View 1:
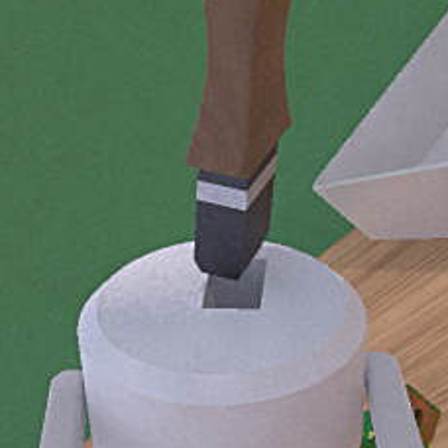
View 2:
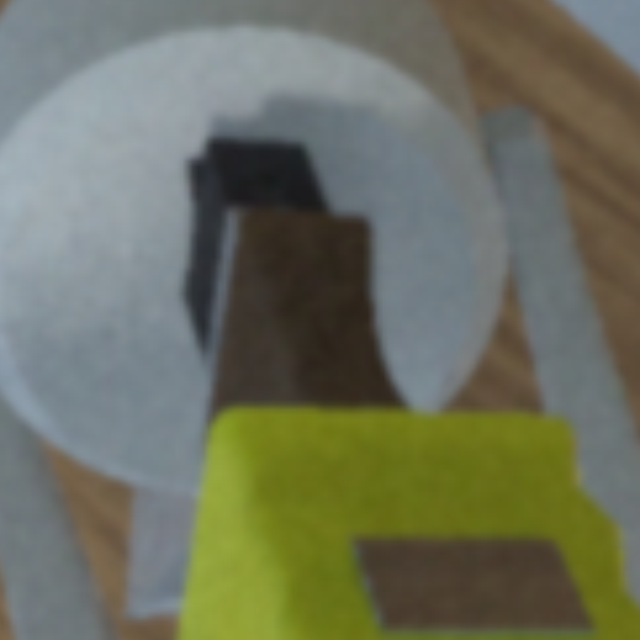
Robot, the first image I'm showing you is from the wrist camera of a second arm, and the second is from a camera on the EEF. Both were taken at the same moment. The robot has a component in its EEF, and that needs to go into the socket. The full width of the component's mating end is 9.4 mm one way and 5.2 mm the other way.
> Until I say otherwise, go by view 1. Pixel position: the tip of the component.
[231, 260]

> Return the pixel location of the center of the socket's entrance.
[235, 282]

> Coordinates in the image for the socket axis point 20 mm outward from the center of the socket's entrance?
[228, 105]

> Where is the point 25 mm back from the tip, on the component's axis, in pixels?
[248, 36]

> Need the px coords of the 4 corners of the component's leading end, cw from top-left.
[225, 240], [260, 248], [237, 281], [200, 272]

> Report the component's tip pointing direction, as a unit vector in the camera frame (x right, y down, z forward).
[-0.06, 0.81, 0.58]

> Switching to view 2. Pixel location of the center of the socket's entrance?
[253, 234]

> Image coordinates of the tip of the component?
[236, 201]

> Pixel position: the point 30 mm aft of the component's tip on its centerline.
[351, 528]

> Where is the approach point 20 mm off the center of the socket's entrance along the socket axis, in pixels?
[286, 446]

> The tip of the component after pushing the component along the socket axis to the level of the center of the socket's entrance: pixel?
[234, 191]

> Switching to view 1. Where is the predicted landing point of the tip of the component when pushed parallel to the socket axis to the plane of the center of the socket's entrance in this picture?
[231, 268]

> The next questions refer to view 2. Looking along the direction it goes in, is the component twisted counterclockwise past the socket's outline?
No.

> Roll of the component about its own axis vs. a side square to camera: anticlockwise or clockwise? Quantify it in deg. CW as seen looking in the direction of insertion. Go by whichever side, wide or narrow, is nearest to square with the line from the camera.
clockwise, 25°

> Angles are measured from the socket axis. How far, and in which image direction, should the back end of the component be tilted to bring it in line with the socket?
6° to the left

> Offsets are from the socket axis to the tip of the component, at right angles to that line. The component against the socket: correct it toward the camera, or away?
away

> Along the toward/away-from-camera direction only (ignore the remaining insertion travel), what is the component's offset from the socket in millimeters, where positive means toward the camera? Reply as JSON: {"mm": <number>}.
{"mm": 3}

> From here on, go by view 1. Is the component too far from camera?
Yes

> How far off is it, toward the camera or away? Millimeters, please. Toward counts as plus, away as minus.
-3 mm

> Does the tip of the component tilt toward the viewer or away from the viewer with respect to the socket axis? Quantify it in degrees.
away, 1°

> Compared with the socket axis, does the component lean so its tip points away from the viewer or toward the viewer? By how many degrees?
away, 1°
